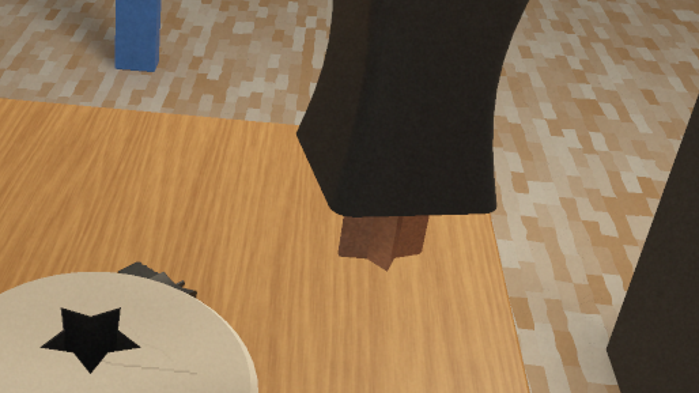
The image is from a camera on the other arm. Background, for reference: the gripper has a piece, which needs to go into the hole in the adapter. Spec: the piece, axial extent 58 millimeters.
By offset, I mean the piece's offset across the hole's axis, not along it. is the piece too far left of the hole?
no
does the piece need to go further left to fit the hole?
yes
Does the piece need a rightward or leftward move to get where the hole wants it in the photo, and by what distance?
Leftward, 31.5 mm
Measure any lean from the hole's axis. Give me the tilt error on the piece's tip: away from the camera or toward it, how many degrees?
Toward the camera, 6°
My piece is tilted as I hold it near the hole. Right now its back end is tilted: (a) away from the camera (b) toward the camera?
a
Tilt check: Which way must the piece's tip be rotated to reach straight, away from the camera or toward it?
The tip must be rotated 6° away from the camera.
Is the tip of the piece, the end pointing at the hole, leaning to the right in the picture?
Yes
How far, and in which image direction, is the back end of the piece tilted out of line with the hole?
2° to the left
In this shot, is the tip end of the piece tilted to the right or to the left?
It's tilted to the right.
